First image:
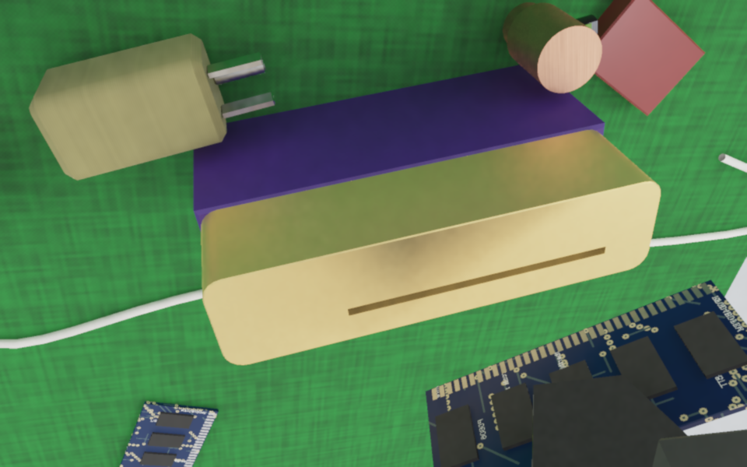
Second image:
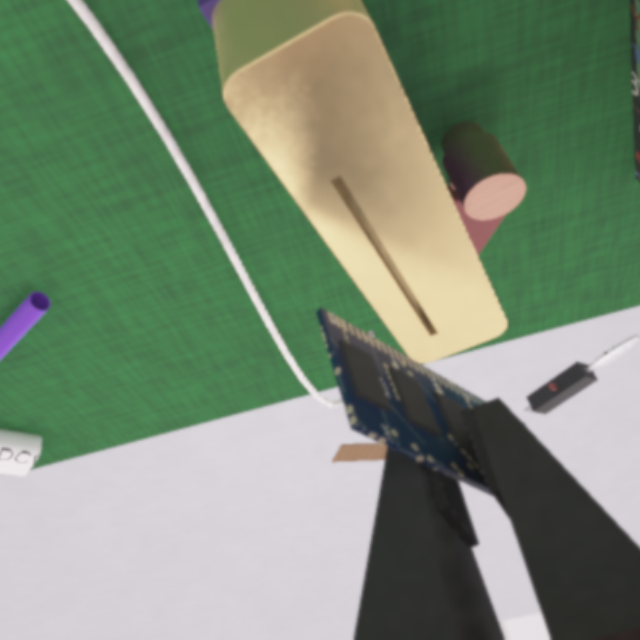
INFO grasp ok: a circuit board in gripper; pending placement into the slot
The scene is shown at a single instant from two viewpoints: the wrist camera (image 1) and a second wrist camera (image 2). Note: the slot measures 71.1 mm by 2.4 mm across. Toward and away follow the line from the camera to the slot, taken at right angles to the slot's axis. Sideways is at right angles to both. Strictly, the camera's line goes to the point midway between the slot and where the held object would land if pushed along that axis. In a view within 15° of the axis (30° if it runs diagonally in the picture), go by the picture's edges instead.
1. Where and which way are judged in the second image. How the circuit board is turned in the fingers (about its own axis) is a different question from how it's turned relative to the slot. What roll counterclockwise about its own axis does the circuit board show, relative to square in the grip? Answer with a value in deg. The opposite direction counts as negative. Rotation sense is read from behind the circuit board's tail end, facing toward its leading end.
+21
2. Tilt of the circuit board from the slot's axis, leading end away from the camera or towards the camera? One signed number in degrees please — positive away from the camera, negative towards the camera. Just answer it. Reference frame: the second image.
+13
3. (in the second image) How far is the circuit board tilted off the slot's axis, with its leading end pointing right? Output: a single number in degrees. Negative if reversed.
-5
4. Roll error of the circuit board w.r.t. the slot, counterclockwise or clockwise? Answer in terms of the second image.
Counterclockwise
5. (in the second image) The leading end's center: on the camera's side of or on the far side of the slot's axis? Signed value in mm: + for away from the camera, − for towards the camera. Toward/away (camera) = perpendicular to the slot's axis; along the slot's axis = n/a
+10.8
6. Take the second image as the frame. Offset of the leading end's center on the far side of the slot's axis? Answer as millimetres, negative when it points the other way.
+10.8
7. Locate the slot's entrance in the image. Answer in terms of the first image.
[480, 280]
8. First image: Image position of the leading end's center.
[561, 340]
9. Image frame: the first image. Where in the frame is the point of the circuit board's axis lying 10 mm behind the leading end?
[573, 370]
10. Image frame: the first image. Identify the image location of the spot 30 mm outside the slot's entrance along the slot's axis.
[528, 365]
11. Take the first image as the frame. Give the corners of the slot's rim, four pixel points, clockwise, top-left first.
[350, 308], [603, 247], [602, 253], [351, 315]
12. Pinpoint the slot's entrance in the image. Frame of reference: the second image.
[392, 268]
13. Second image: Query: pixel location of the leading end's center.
[430, 372]
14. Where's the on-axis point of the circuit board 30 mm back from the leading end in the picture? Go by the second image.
[481, 480]
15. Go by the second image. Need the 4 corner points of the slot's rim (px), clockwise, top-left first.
[331, 182], [341, 177], [437, 332], [429, 335]
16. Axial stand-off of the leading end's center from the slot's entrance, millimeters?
24.3 mm
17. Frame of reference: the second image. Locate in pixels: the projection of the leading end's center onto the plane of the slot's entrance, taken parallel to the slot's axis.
[401, 292]
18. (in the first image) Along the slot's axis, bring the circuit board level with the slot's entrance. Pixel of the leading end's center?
[518, 274]
